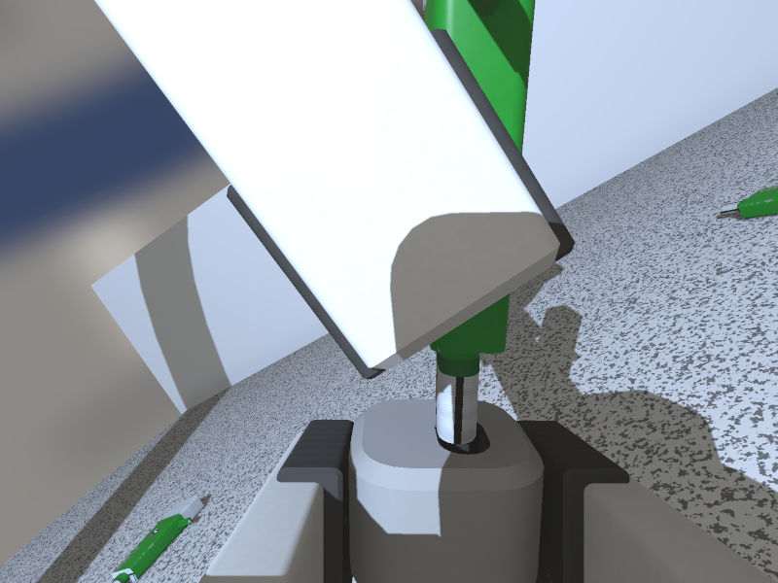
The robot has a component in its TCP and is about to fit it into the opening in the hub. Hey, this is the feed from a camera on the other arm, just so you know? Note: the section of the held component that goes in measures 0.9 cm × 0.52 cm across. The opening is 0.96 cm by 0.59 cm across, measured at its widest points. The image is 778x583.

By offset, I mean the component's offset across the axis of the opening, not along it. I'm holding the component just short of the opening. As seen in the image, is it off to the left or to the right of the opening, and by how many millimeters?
To the left, 1 mm
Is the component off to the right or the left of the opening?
It's off to the left.
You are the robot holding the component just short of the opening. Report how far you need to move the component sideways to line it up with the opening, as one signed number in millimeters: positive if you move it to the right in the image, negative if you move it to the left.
+1 mm
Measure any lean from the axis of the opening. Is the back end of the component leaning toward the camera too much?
Yes
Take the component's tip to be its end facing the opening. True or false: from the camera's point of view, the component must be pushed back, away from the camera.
False
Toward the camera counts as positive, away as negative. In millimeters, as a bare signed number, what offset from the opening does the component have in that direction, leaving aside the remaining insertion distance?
-1
